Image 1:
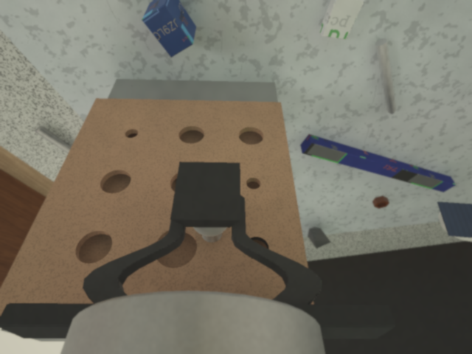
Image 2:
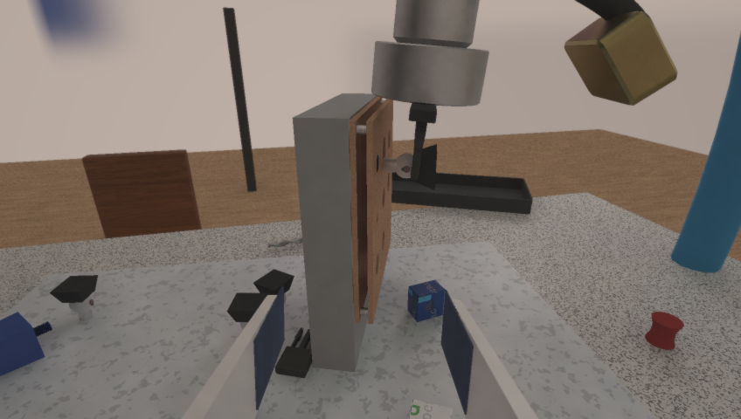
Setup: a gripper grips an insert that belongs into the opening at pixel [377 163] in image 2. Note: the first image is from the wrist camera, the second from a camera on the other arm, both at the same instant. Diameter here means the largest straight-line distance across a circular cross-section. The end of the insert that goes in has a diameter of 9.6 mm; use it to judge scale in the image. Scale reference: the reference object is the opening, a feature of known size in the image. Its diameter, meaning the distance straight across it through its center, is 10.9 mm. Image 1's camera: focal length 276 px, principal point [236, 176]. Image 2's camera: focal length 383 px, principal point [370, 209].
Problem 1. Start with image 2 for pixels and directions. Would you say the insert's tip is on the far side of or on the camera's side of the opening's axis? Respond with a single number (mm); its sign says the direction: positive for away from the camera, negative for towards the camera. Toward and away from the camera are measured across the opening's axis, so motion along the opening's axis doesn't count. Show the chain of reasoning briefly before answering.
Image 2: tip at [383, 164], opening at [377, 163]
Image 1: tip at [212, 233], opening at [256, 247]
Let g be the gap along the axis, d the offset away from image 2's camera, and s the offset downward in image 2
s ≈ 0.6 mm
In image 2 it looks 3.8 mm out along the axis: 0.99 g + 0.12 d = 3.8
In image 1 it looks -21.1 mm across the axis (right is positive): -1.0 d + 0.04 s = -21.1
Solving: g = 1.3 mm, d = 21.1 mm
Answer: 21.1
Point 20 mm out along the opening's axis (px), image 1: [261, 226]
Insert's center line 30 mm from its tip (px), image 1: [208, 196]
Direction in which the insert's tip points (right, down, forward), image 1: [-0.03, 0.61, 0.79]
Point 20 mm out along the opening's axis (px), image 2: [410, 164]
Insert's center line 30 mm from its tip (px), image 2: [428, 166]
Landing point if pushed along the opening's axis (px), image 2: [381, 164]
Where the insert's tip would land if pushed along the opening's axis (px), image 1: [212, 234]
